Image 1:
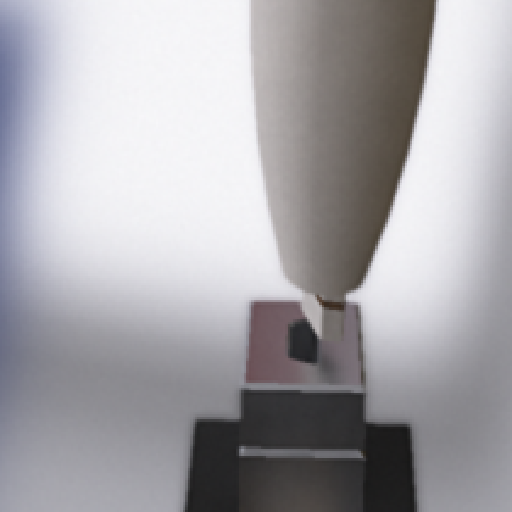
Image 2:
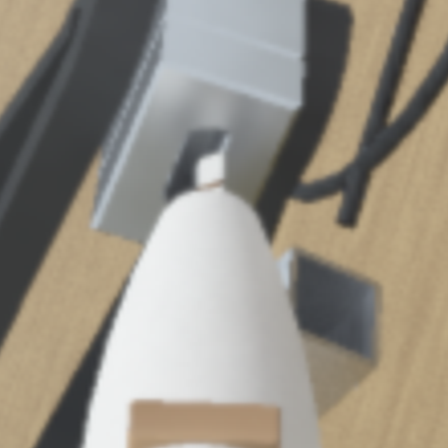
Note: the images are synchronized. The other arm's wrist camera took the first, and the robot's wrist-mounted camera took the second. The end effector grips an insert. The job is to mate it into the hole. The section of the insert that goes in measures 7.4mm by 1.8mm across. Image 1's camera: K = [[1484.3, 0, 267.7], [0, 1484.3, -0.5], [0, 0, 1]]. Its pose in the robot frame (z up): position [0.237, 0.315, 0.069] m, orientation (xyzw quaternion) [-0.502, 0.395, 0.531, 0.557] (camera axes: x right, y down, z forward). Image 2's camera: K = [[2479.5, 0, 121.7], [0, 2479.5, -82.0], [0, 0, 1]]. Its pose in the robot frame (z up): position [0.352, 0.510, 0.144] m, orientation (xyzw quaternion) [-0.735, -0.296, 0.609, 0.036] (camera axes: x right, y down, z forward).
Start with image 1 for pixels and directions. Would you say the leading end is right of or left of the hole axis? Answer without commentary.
Right

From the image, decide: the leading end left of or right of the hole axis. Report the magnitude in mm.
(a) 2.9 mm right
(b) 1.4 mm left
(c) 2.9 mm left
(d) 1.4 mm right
d

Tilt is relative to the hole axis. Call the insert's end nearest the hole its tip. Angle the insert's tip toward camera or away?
toward

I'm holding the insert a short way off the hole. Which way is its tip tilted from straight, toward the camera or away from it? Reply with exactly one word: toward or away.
away

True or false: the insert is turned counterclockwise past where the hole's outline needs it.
True

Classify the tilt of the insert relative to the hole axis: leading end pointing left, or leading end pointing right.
Left
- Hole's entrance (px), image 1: (303, 339)
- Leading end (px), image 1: (319, 323)
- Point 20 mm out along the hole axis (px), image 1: (307, 127)
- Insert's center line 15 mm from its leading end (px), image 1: (330, 166)
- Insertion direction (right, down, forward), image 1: [-0.01, 0.97, 0.26]
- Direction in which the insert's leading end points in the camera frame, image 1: [-0.05, 0.95, 0.30]
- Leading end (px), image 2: (210, 190)
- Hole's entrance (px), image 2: (193, 170)
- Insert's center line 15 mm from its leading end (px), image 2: (206, 335)
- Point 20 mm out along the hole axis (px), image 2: (177, 352)
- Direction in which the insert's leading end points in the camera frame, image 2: [0.05, -0.55, 0.83]
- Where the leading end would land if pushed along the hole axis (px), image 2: (211, 176)
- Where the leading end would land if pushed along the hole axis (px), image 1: (319, 340)

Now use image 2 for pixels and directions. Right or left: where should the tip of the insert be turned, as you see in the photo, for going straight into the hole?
right

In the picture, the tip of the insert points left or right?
left
